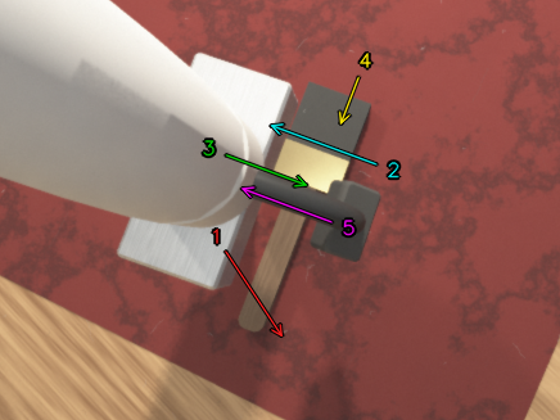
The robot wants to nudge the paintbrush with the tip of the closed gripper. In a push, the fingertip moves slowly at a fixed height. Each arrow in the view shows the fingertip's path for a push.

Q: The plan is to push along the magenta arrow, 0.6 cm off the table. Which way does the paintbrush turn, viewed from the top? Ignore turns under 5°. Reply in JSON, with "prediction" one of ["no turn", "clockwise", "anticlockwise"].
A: {"prediction": "clockwise"}
